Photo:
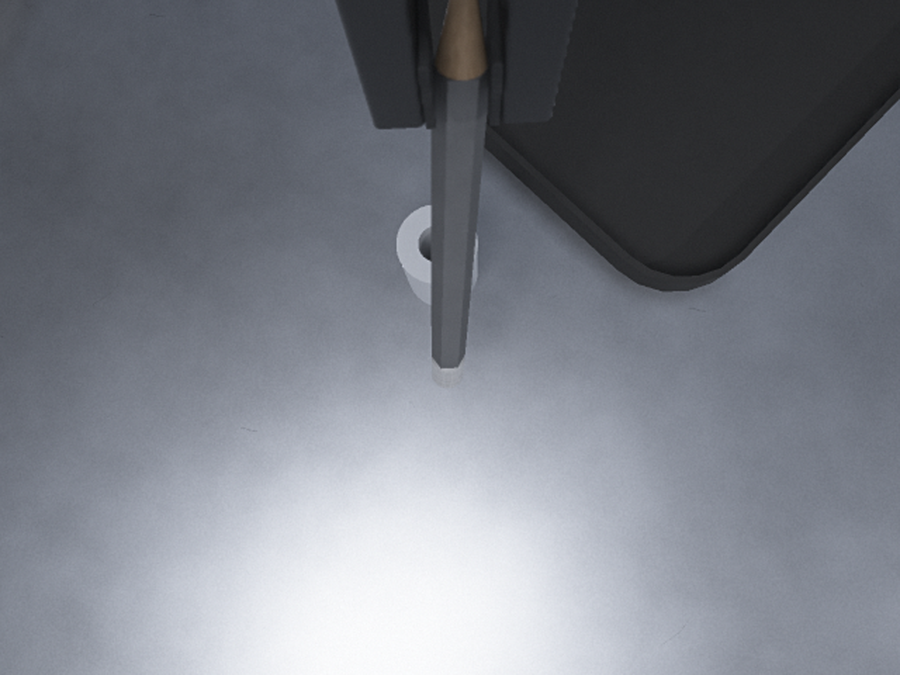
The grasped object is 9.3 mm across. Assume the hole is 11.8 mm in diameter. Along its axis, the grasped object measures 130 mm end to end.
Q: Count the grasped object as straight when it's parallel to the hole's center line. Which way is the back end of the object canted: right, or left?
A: It's canted right.
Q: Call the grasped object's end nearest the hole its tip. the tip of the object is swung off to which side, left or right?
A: left
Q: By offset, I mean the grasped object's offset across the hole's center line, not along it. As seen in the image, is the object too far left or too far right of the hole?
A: Too far right
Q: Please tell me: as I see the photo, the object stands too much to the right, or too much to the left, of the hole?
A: Too much to the right
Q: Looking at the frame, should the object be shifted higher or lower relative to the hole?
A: Higher
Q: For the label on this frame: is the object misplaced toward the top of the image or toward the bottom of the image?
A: Bottom
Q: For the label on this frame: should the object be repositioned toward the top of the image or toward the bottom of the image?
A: Top
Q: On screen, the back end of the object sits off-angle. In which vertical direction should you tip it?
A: Down
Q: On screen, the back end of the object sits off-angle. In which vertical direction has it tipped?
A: Up
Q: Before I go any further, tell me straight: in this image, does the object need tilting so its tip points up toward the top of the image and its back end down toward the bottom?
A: Yes
